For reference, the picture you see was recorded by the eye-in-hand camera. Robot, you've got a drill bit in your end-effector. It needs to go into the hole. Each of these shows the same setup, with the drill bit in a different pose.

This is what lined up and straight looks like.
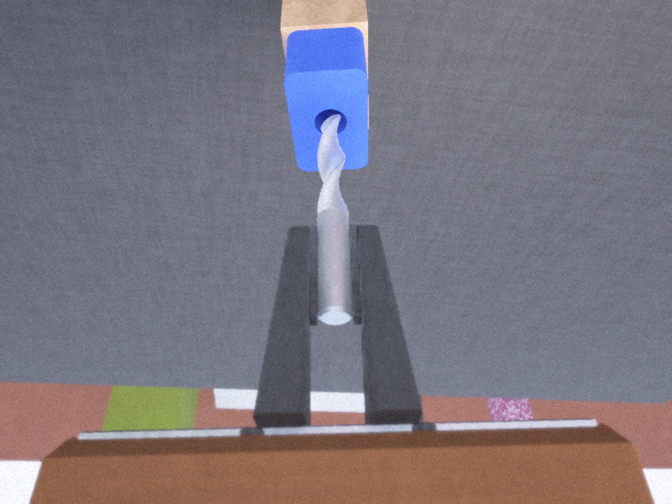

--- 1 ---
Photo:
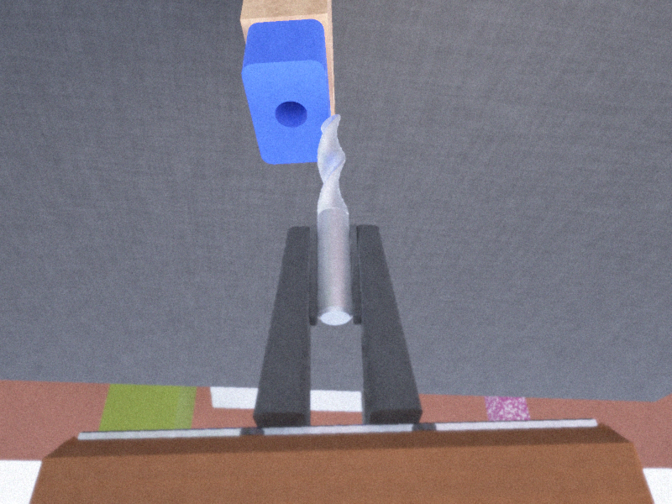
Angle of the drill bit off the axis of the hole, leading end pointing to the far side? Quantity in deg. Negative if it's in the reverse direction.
0
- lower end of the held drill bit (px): [330, 122]
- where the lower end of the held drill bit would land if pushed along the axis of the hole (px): [330, 117]
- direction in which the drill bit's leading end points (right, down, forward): [-0.02, -0.81, 0.58]
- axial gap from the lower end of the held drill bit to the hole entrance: 3.0 mm
